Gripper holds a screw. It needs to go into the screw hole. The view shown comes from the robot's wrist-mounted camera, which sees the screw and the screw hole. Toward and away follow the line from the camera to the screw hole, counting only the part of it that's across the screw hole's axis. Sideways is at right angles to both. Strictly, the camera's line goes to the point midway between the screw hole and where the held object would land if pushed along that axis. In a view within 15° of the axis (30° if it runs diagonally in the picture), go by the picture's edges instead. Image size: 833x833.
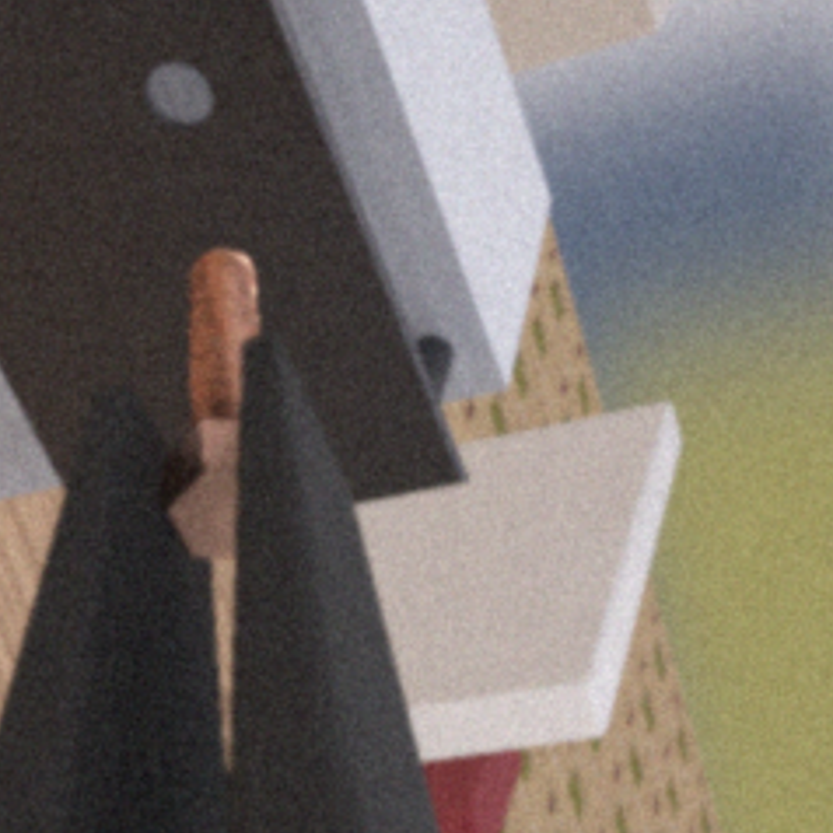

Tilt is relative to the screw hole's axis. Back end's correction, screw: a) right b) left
b
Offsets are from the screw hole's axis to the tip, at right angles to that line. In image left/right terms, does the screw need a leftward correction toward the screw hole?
Yes
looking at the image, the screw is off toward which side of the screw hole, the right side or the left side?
the right side
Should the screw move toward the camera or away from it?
toward
